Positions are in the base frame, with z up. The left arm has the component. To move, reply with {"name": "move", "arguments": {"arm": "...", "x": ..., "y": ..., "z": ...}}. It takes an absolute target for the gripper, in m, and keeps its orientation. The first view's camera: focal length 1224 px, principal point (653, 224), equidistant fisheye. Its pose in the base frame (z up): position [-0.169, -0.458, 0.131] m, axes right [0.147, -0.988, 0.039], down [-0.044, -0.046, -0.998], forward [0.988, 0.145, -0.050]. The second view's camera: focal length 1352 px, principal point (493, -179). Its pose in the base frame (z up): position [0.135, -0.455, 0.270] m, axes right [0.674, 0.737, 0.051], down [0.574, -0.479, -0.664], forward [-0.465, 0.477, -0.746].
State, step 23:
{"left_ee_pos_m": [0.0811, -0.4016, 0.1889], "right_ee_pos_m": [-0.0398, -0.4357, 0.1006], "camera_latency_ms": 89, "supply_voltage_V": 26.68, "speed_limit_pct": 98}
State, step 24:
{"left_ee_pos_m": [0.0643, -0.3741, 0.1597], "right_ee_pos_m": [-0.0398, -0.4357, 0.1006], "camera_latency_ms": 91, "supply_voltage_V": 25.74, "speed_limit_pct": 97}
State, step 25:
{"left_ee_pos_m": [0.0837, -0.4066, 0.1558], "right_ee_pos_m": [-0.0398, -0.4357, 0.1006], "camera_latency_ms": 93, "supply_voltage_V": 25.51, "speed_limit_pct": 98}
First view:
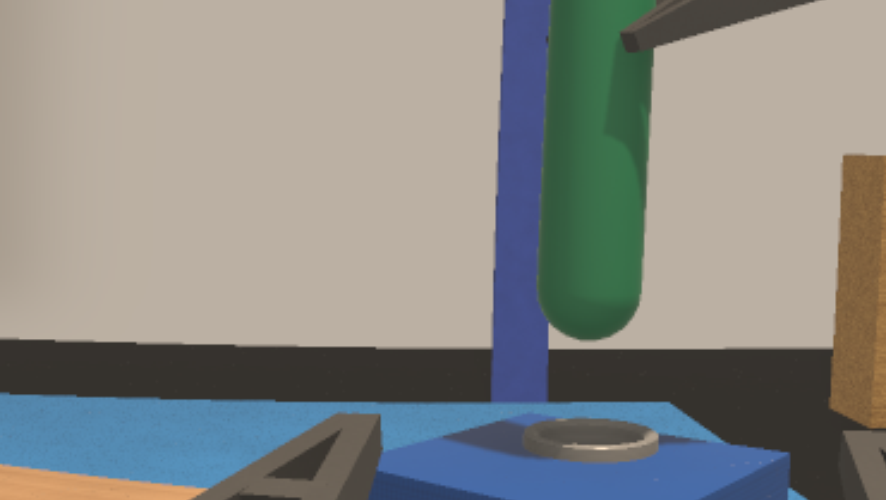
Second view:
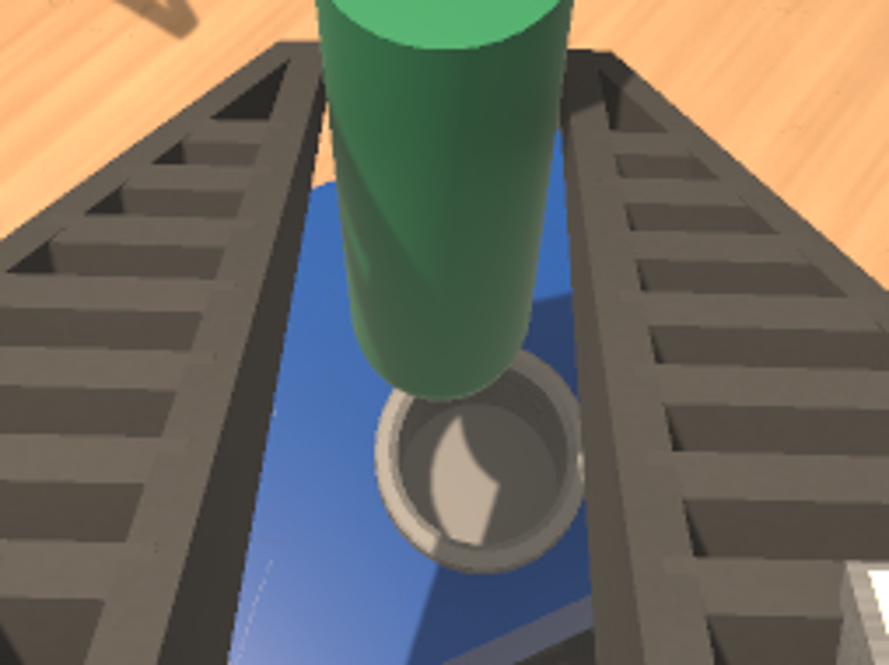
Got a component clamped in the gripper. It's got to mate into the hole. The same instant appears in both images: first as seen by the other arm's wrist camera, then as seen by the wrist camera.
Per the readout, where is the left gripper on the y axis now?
-0.4066 m
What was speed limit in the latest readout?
98%
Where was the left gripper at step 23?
[0.0811, -0.4016, 0.1889]
